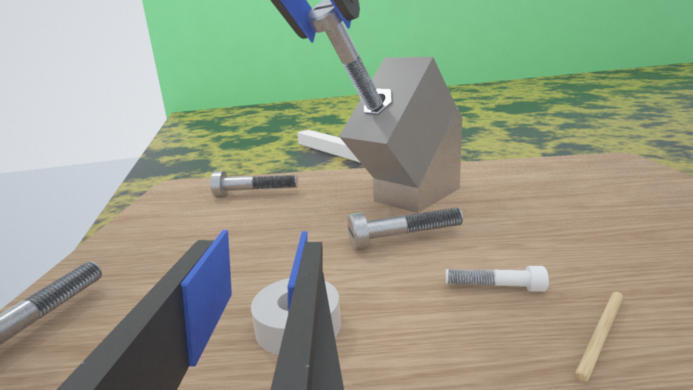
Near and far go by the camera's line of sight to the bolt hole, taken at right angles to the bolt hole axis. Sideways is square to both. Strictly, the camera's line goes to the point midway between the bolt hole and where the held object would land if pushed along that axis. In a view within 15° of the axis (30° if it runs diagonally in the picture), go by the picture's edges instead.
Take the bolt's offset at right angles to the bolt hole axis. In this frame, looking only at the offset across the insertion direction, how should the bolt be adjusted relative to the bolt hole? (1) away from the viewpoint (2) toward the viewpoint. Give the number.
1
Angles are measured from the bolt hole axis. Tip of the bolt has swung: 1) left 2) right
1
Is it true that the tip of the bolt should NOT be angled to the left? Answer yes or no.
yes
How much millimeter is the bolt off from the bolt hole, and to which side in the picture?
3.2 mm to the left
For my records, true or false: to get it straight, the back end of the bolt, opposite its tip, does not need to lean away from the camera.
True
